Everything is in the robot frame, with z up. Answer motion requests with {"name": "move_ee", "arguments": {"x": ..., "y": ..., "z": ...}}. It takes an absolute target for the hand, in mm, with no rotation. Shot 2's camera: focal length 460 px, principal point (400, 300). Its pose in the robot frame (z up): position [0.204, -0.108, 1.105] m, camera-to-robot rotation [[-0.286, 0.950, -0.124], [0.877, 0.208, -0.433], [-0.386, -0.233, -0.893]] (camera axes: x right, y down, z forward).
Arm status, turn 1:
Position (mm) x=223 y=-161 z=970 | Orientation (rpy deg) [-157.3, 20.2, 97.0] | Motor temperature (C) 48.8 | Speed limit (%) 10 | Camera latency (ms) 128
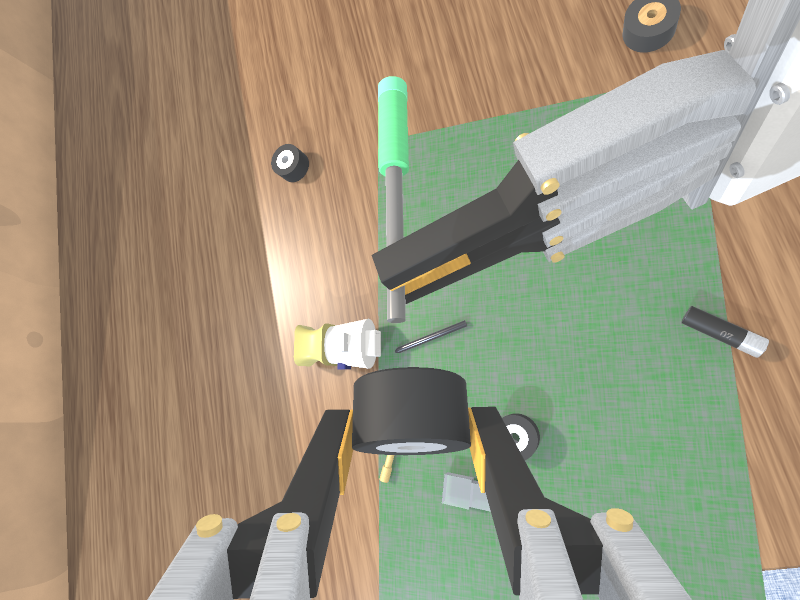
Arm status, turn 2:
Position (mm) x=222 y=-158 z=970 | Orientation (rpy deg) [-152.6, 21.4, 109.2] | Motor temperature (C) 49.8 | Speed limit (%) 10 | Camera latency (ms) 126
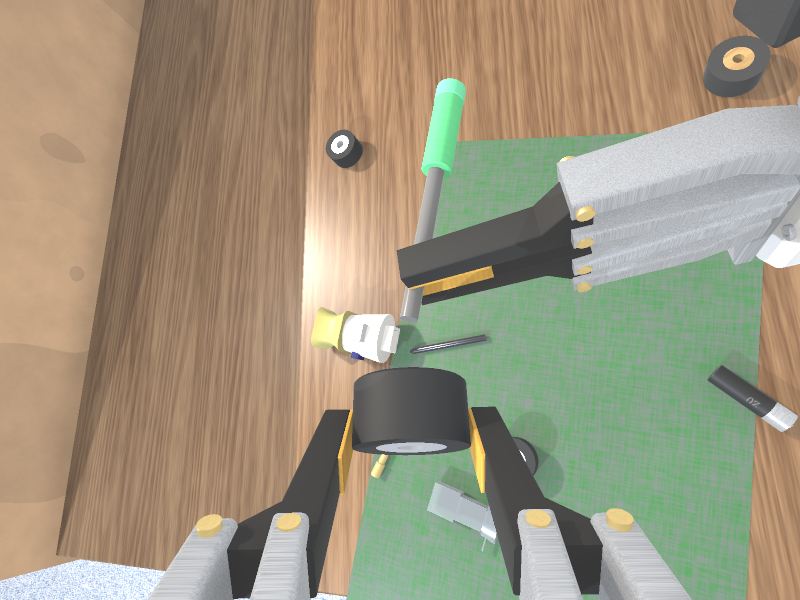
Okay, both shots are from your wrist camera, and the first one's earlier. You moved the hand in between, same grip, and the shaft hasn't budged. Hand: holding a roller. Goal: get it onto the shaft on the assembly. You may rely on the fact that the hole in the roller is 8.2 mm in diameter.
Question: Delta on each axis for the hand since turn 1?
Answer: x=-1 y=3 z=0

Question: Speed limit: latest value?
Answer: 10%
